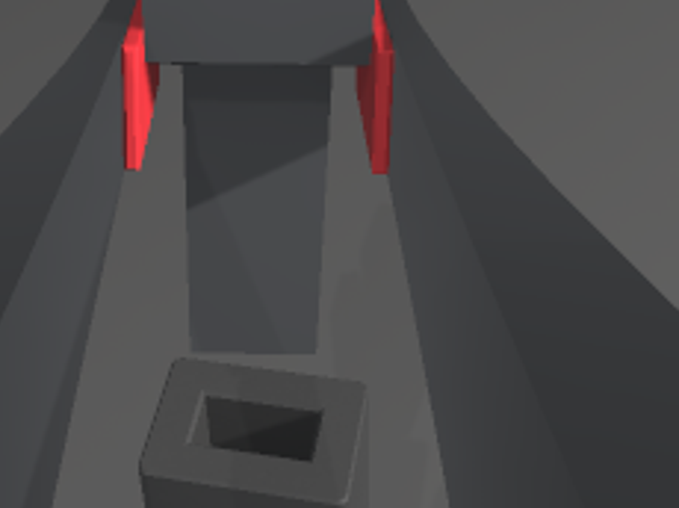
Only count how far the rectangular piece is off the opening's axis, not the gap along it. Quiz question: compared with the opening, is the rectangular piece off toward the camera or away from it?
Toward it
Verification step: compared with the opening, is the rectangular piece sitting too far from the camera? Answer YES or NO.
NO
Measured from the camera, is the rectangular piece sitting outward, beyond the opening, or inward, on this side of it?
Inward
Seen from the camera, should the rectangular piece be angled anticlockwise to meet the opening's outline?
No
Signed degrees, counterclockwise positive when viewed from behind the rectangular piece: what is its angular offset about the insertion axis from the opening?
+11
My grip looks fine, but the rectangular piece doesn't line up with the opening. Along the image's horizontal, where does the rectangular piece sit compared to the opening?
To the right of it.
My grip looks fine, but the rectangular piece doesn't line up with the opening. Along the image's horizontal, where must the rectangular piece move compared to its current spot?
To the left of it.
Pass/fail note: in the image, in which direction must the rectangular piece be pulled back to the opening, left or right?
Left
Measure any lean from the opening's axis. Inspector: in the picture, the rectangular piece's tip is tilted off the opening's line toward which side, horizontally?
Left
